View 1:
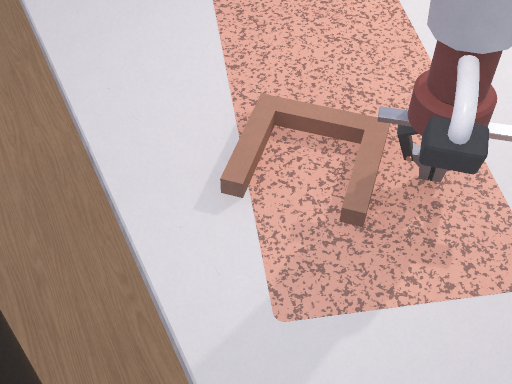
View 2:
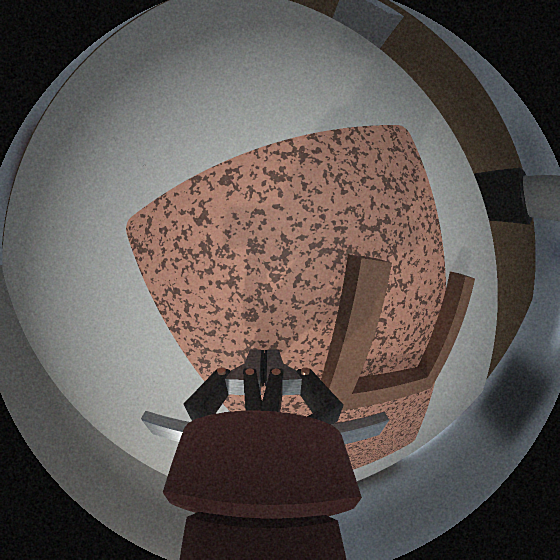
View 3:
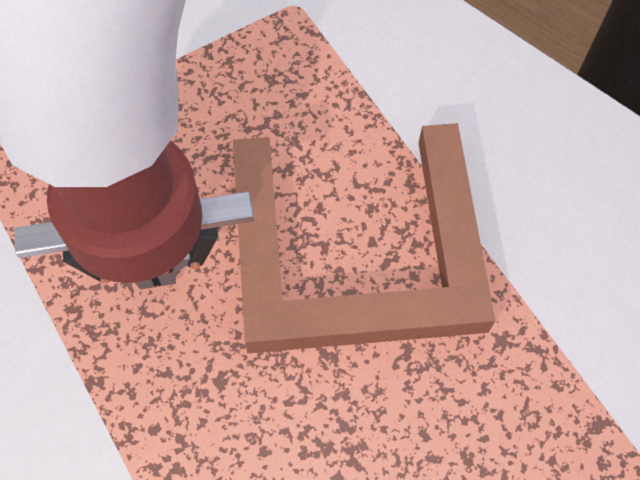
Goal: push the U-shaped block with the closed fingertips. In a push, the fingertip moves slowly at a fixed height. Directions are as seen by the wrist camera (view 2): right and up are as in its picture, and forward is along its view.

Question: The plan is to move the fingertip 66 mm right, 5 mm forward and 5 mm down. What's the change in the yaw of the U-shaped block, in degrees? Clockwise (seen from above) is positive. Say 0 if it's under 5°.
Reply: 0

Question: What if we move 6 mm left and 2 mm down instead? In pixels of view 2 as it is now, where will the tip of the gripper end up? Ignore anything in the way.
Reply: (255, 359)
